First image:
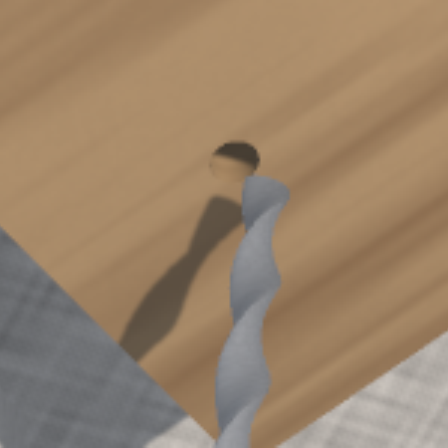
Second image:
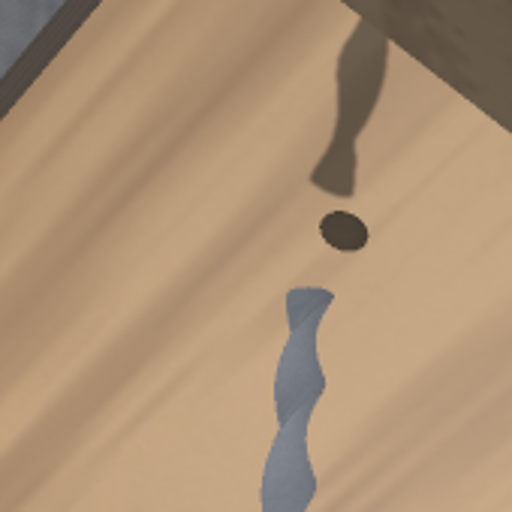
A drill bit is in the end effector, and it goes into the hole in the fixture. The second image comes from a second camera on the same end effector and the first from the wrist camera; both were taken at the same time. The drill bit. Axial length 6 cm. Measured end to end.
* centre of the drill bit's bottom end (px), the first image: (267, 186)
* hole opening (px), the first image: (234, 162)
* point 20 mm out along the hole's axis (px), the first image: (272, 380)
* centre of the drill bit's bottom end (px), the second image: (310, 295)
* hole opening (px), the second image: (344, 231)
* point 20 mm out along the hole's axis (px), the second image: (256, 463)
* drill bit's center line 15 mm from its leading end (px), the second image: (290, 469)
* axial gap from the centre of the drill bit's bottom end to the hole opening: 4.5 mm
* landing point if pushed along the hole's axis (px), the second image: (327, 249)
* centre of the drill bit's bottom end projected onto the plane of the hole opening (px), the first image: (258, 143)

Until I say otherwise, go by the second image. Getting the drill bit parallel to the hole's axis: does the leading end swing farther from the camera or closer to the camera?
closer

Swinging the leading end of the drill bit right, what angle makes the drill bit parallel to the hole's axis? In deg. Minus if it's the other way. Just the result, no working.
10

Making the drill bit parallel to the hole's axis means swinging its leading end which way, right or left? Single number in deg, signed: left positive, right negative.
-10

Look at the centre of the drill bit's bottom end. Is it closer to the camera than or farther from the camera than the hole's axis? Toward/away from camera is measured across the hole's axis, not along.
farther
